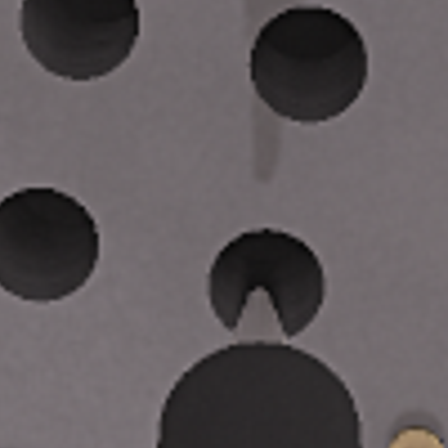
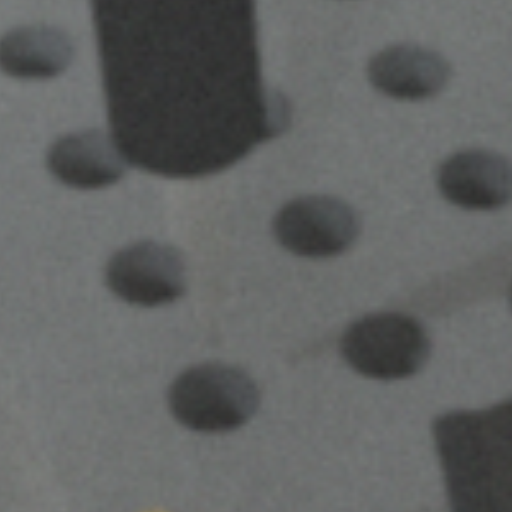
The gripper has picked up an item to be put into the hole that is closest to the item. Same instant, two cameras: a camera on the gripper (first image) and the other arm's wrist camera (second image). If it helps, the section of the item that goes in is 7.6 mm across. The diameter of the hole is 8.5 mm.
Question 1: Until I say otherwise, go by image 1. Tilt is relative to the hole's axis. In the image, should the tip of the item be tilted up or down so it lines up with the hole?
down
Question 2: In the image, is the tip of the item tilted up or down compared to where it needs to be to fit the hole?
up
